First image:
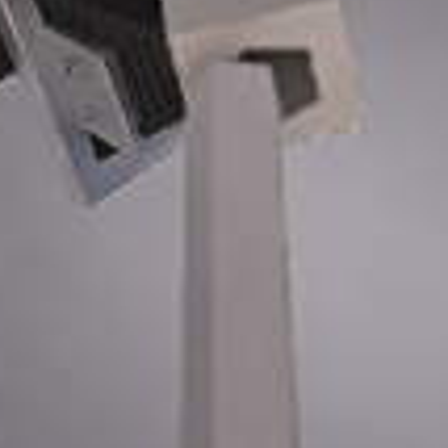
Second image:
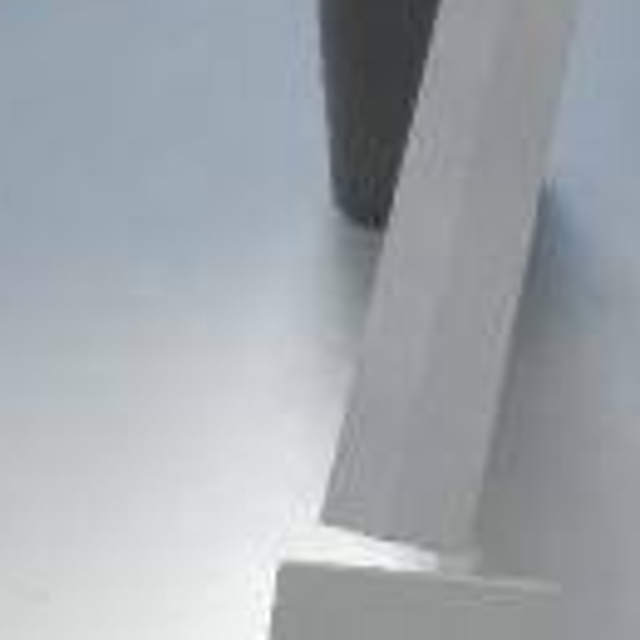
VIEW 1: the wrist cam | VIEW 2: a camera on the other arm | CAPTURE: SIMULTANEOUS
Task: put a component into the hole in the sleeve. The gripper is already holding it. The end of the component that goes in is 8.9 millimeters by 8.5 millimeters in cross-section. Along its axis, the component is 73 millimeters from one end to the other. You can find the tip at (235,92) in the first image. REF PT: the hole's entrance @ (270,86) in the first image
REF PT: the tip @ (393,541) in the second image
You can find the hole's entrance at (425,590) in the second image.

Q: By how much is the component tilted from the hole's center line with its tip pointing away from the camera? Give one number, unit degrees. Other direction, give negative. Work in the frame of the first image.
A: -7

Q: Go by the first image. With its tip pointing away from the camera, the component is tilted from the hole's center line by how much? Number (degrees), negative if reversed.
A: -7

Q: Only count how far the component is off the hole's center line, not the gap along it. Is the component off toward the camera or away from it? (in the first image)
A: toward

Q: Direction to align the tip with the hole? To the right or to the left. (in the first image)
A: right

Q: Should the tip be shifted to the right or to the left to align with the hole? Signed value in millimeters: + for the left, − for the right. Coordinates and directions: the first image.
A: -3.4

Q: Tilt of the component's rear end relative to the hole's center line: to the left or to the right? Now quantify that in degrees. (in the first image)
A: left, 7 deg

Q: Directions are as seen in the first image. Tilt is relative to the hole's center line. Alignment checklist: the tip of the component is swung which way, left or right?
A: right
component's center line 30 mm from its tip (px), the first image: (242,377)
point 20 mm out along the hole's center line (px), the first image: (305,230)
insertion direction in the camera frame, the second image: [-0.10, 0.90, -0.42]
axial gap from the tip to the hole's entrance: 2.2 mm
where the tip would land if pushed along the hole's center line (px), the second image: (389,579)
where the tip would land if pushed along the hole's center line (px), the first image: (232,78)
